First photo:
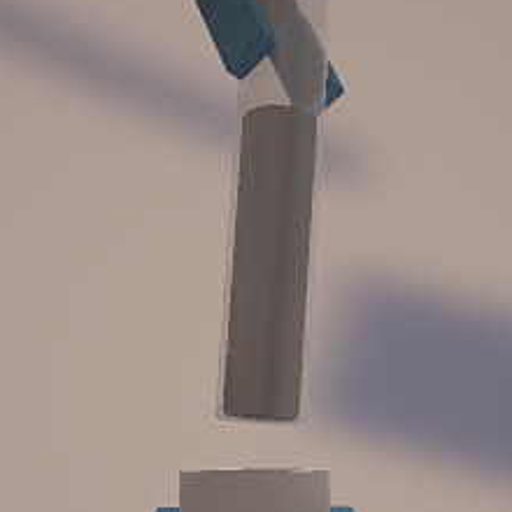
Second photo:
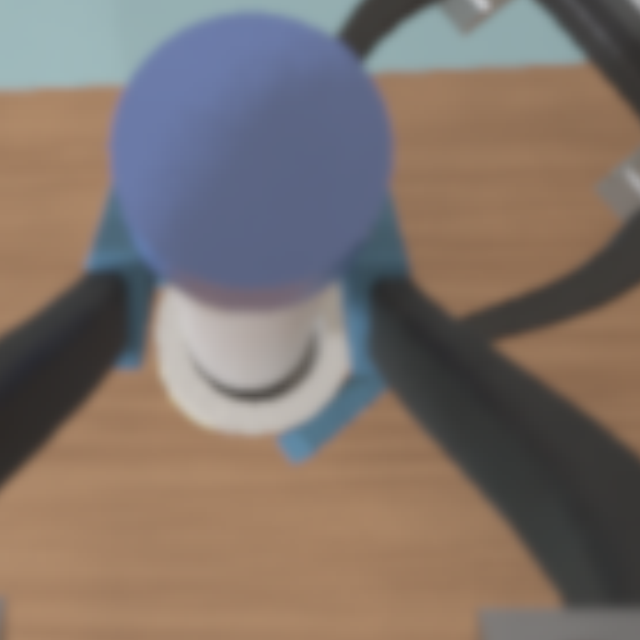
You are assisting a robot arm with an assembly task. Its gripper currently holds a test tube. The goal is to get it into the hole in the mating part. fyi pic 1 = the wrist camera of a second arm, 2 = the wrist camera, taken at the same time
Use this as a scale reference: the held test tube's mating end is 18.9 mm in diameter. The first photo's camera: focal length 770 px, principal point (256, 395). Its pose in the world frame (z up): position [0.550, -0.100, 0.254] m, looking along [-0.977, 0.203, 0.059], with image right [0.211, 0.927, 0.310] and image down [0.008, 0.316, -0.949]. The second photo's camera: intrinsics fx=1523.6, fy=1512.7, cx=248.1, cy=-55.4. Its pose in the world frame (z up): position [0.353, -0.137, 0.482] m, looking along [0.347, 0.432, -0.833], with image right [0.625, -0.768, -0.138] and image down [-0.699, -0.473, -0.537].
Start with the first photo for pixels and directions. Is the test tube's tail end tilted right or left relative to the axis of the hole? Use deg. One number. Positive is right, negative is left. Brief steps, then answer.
Tip at (260, 421)
50 mm back along its center line: (275, 188)
If it were straight, that would be at (258, 188)
The difference has a component of 17.3 px right
At about 4.68 px/mm, that's 17.3 / 4.68 = 3.7 mm
Its tail end leans asin(3.7 / 50) = 4° that way, so its tip points left
Final answer: 4
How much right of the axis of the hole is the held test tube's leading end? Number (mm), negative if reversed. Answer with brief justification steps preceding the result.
Tip at (260, 421), hole at (254, 470)
Gap along the axis ≈ 10.0 mm
Pushed straight in, it lands at (260, 470)
Its miss has a component of 6.4 px right
Scale that way ≈ 4.83 px/mm
Offset = 6.4 / 4.83 = 1.3 mm
Final answer: 1.3
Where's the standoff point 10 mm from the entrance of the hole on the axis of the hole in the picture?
(253, 421)
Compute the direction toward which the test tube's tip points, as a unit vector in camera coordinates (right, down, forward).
[-0.07, 0.99, -0.08]
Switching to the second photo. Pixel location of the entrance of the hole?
(255, 331)
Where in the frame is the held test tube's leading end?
(247, 325)
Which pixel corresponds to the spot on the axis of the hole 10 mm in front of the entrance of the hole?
(259, 327)
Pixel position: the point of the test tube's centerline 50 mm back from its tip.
(248, 274)
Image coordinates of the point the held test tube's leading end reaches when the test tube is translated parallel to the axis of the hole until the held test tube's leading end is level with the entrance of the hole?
(244, 329)
